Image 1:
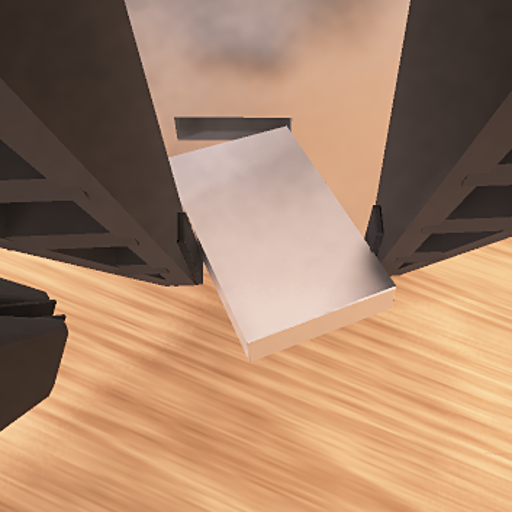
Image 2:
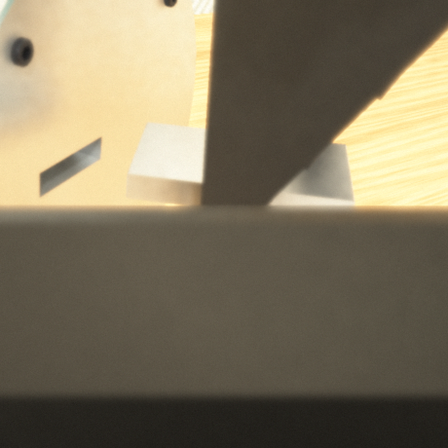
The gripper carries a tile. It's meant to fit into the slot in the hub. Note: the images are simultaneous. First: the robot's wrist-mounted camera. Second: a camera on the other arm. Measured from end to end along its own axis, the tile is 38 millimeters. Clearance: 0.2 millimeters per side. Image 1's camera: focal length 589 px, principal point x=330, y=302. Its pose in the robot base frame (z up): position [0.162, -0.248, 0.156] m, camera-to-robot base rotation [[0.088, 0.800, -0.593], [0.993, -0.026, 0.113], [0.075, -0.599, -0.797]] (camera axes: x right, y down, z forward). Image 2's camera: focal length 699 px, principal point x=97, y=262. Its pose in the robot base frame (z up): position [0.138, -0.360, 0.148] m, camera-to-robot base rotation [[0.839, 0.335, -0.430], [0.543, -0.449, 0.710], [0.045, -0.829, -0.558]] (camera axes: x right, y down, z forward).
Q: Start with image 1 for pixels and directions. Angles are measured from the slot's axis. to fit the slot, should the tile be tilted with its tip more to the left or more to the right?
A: right

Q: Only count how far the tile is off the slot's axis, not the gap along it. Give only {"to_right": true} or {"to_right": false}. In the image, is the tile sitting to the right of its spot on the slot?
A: {"to_right": false}

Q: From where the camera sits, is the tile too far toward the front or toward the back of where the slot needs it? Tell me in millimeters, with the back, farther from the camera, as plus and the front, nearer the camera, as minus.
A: -6.4 mm

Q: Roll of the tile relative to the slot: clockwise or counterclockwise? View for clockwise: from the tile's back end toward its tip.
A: counterclockwise
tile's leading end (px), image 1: x=227, y=153
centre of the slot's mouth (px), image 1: x=234, y=129
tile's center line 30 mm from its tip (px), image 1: x=299, y=280
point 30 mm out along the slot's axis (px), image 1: x=232, y=245
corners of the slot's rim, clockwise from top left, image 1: x=173, y=116, x=291, y=117, x=291, y=140, x=177, y=140
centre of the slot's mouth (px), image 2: x=72, y=165
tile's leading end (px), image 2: x=137, y=158
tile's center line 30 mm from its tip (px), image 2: x=300, y=177
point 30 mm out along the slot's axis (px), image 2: x=205, y=210
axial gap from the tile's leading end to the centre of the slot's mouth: 15.1 mm
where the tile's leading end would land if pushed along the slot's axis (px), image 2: x=70, y=137
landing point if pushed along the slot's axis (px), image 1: x=228, y=99

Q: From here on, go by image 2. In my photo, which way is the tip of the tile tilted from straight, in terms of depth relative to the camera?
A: Toward the camera

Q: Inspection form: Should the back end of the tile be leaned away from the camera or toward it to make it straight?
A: The back end should be leaned 17.7° toward the camera.
